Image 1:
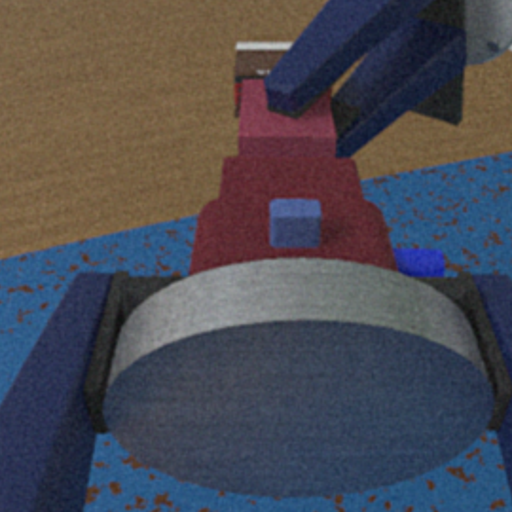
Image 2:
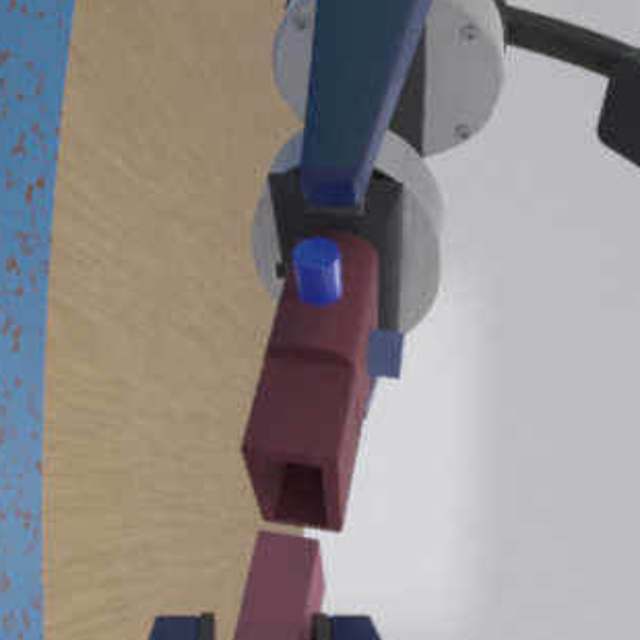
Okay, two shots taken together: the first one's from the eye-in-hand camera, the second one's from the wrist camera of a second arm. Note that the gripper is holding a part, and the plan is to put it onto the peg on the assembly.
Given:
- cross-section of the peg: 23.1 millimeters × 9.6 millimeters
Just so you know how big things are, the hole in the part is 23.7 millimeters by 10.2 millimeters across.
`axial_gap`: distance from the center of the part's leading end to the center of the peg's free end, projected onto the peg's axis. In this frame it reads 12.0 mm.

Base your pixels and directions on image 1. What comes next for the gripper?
Move the part 2.2 mm to the near side. Then slide it straight on.
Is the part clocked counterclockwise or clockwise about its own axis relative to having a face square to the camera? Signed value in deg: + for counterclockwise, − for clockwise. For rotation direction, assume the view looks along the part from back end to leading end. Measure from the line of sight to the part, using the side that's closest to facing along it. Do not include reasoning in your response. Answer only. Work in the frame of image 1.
-4
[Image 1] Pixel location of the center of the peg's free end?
(286, 154)
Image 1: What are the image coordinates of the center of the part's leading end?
(288, 187)
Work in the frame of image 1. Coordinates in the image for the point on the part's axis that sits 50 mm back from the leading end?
(296, 338)
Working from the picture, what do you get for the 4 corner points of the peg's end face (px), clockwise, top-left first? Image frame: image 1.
(238, 136), (336, 137), (333, 172), (238, 171)
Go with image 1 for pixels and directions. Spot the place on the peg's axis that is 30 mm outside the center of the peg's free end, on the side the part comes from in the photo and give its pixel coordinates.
(290, 223)
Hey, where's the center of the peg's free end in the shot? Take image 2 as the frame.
(294, 560)
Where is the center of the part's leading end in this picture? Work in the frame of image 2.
(295, 494)
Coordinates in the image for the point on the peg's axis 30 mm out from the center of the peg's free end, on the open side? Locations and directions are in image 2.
(326, 409)
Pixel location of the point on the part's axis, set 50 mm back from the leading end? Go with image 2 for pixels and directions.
(342, 281)
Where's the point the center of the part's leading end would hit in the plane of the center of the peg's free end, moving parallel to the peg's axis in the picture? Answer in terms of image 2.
(282, 558)
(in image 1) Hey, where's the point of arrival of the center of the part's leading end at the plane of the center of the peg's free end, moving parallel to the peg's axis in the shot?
(287, 162)
